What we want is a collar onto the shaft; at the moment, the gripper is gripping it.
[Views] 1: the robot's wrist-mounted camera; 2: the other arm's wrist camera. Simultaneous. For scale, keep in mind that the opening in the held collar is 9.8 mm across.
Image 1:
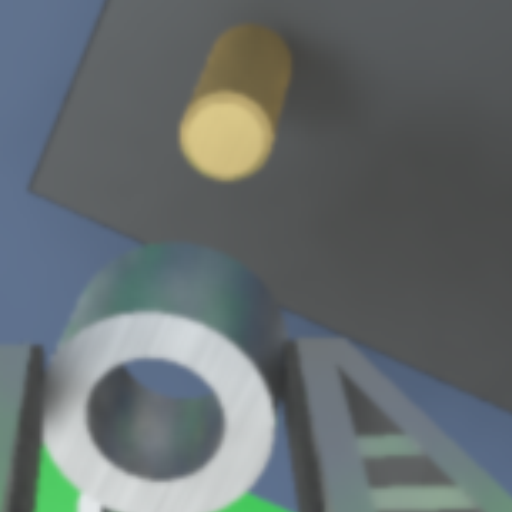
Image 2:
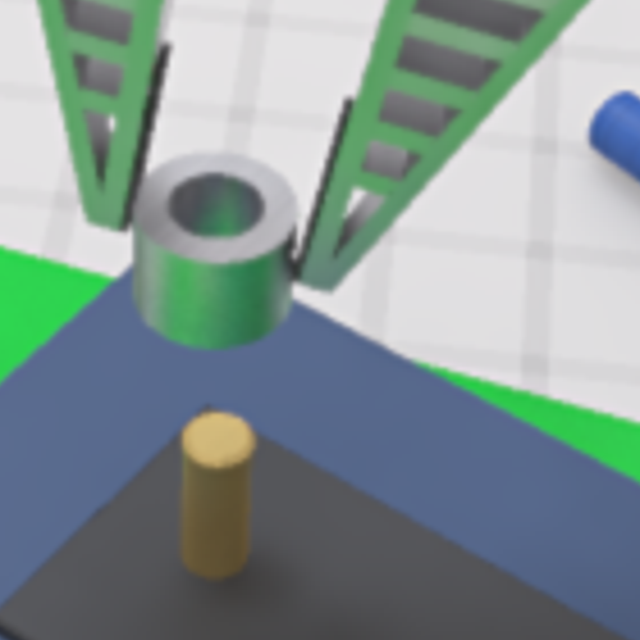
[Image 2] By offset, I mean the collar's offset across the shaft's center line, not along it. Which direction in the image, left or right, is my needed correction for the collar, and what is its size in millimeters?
Right, 1.1 mm
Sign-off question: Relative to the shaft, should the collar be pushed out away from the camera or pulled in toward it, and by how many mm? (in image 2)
Out away from the camera, 5.6 mm
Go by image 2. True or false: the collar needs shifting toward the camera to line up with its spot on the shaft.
False
